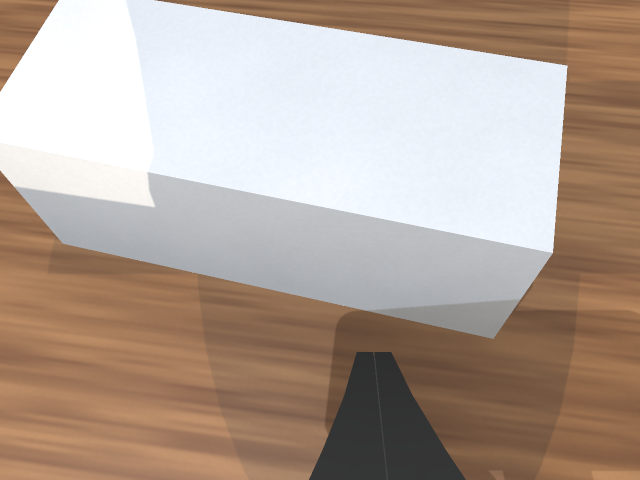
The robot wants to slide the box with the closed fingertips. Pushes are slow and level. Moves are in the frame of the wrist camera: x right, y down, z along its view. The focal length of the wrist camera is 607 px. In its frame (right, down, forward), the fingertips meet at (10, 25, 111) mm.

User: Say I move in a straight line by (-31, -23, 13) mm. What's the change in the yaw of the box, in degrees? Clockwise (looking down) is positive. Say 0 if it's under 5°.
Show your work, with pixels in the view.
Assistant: The push goes from (372, 374) to (214, 246).
In the view, it goes mostly left.
The center of mass is at (284, 165). Projected to the push's height, it's at (288, 200).
The push's line passes below the center of mass.
Pushing left, below the center of mass, turns it clockwise.
Answer: 9
